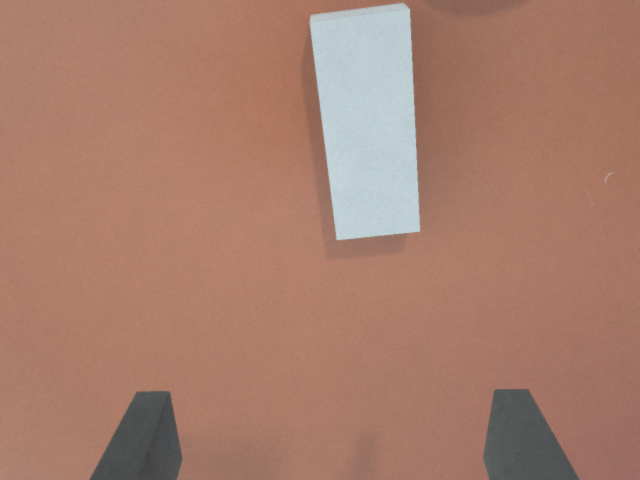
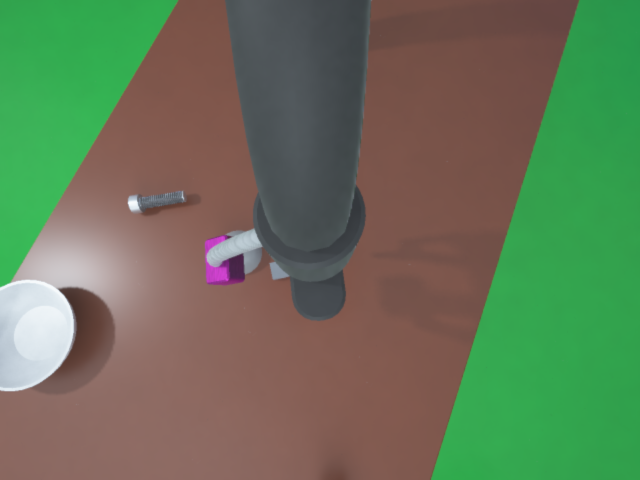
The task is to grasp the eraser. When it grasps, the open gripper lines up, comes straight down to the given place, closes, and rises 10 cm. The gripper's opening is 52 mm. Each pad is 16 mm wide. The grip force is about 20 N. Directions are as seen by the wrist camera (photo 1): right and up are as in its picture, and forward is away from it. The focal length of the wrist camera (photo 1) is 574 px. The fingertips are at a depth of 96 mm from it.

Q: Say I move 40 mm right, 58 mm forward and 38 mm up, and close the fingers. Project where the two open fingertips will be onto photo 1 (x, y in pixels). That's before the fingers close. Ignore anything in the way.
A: (380, 214) and (576, 211)

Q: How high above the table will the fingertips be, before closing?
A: 1 mm

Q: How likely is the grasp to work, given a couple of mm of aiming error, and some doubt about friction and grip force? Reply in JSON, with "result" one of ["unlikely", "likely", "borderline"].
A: {"result": "unlikely"}

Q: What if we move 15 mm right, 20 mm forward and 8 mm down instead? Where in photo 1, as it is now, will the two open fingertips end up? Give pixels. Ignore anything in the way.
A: (277, 435) and (535, 434)

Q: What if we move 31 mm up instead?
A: (176, 241) and (488, 238)
